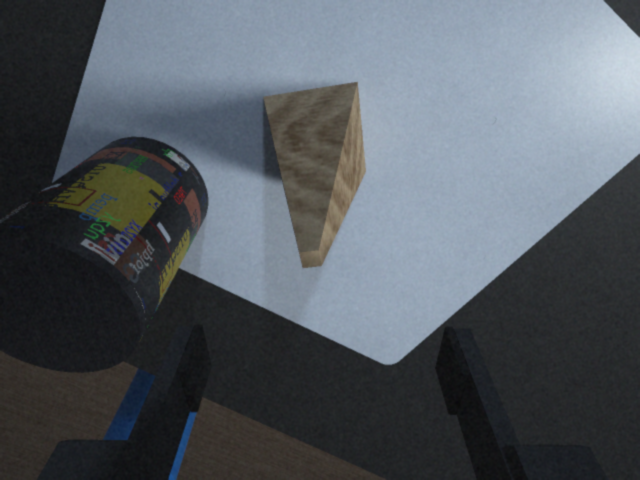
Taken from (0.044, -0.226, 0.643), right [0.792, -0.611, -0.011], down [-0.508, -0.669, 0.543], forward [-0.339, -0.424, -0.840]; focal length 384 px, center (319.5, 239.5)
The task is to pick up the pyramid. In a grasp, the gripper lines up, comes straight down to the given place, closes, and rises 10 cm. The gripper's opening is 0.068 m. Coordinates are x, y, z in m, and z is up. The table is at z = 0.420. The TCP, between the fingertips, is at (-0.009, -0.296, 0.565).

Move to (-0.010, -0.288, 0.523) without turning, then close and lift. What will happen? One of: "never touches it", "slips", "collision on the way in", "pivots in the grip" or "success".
success

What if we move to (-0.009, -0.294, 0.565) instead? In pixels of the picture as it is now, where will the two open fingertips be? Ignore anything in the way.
(203, 341) and (436, 343)

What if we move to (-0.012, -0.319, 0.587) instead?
(243, 455) and (491, 458)

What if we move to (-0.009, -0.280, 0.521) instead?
(206, 229) and (388, 230)

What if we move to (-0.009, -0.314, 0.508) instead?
(271, 267) and (426, 268)
